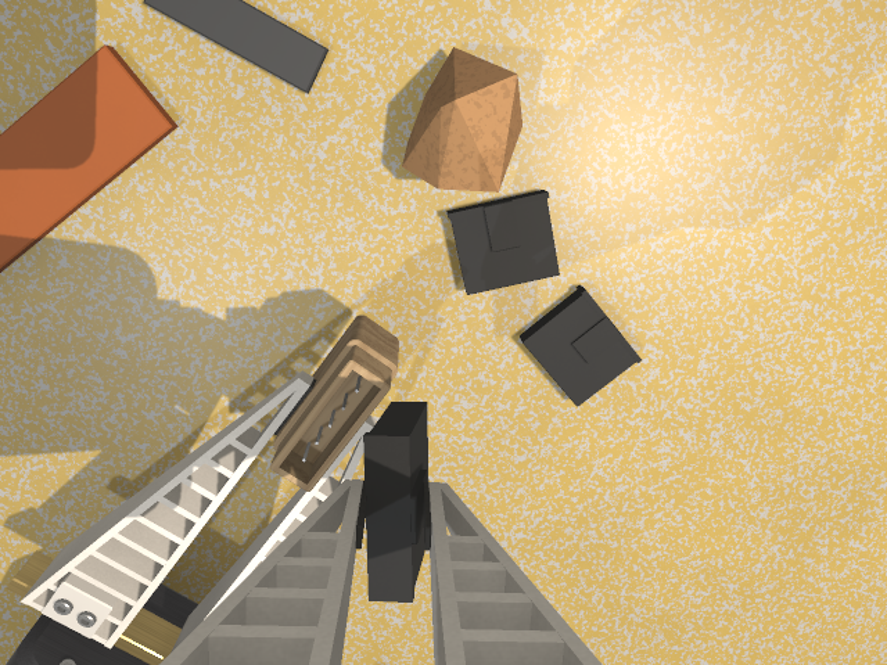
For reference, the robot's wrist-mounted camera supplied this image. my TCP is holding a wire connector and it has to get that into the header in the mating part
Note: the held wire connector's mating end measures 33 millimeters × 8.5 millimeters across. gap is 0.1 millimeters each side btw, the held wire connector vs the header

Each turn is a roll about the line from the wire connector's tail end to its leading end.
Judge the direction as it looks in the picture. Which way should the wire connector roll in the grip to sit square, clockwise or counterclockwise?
clockwise
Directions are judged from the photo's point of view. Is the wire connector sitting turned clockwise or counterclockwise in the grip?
counterclockwise
